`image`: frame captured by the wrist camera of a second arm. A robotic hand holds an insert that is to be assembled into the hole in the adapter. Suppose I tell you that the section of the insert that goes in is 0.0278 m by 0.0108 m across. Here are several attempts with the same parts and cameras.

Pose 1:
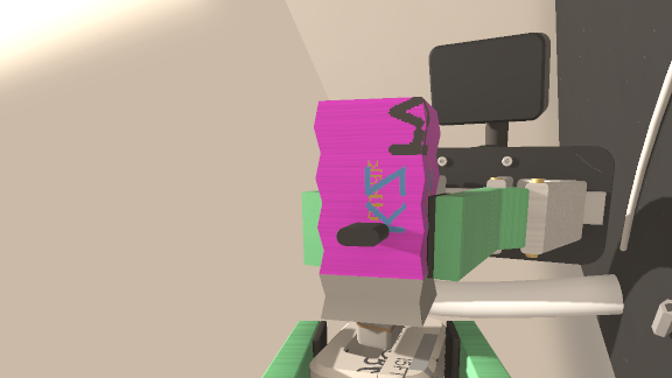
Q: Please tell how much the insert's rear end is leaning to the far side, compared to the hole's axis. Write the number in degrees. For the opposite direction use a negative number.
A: 0
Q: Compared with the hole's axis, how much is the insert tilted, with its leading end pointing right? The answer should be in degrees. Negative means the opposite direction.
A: 0
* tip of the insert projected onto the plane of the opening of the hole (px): [383, 339]
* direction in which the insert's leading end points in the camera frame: [0.00, 0.98, 0.22]

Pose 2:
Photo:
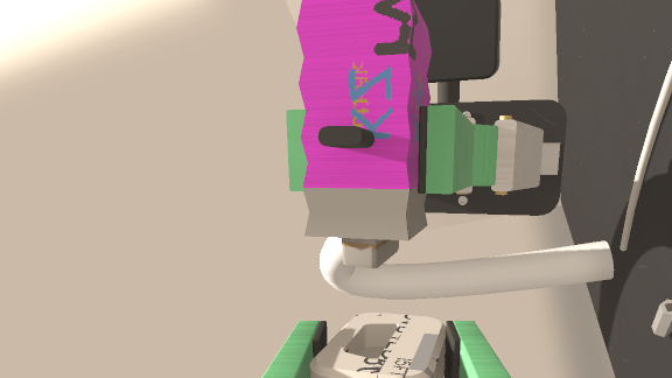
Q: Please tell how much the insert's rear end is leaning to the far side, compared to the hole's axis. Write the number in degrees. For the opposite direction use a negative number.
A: 0
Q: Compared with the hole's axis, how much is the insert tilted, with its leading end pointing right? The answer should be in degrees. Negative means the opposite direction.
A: 0
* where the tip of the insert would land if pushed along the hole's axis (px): [371, 338]
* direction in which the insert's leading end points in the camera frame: [0.00, 0.98, 0.22]

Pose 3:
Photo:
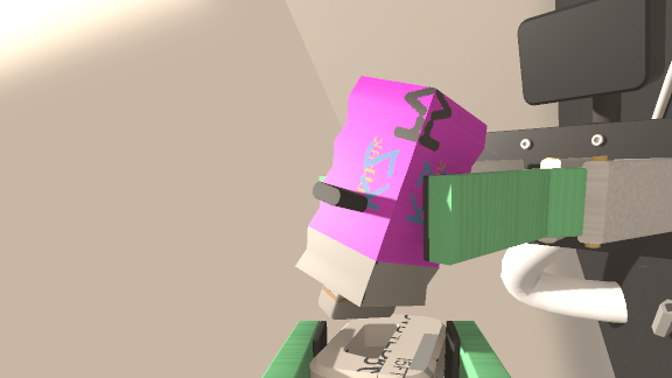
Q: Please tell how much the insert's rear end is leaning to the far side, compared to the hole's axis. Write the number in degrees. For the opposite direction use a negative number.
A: 0
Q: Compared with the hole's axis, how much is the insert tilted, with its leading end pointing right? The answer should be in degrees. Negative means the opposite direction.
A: -19
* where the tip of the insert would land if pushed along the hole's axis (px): [353, 335]
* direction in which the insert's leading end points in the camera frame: [-0.33, 0.93, 0.18]

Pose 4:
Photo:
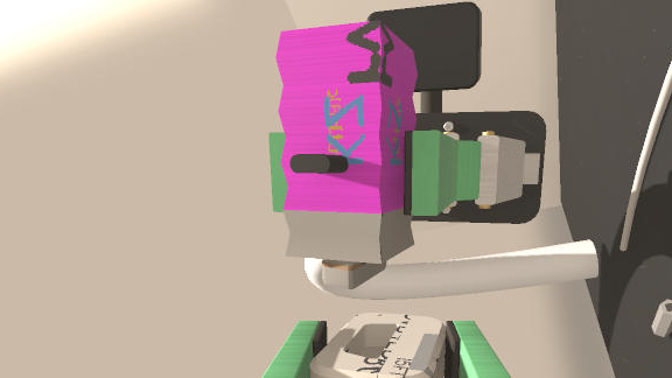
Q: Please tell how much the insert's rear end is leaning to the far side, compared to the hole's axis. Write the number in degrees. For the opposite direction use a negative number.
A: 0
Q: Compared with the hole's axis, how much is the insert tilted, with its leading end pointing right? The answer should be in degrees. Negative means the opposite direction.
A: 0
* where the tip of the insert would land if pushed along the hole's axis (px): [355, 336]
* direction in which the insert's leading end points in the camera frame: [0.00, 0.98, 0.22]

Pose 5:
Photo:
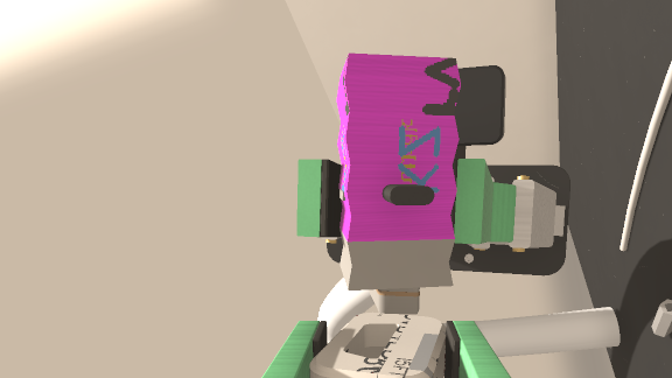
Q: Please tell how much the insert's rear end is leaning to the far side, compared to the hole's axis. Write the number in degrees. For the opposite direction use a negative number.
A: 0
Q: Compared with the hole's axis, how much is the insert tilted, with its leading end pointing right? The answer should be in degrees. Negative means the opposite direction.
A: 0
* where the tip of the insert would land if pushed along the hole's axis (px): [390, 339]
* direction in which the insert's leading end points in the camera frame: [0.00, 0.98, 0.22]

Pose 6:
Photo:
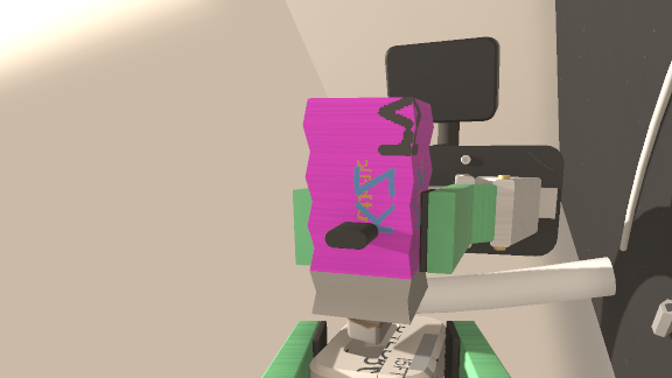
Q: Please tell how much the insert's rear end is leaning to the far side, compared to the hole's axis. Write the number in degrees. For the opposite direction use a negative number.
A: -4
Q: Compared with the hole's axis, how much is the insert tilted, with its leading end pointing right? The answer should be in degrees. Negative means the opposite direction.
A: 0
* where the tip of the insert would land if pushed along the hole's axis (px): [374, 335]
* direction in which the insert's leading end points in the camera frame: [-0.01, 0.96, 0.29]

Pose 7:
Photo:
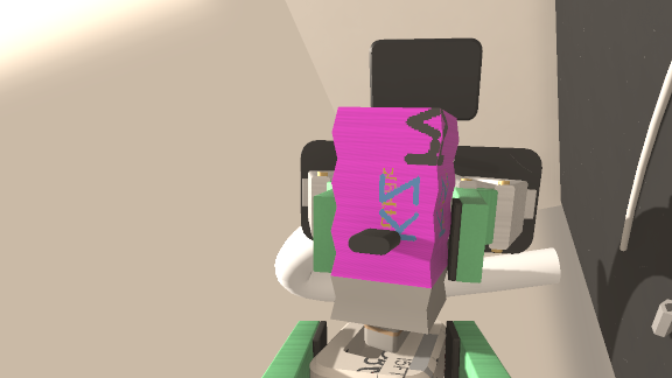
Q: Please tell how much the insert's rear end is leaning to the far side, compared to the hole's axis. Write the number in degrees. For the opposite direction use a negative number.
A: -2
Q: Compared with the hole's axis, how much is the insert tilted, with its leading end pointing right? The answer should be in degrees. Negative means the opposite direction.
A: -2
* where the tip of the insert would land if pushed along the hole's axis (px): [391, 336]
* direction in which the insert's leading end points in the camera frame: [-0.04, 0.97, 0.25]
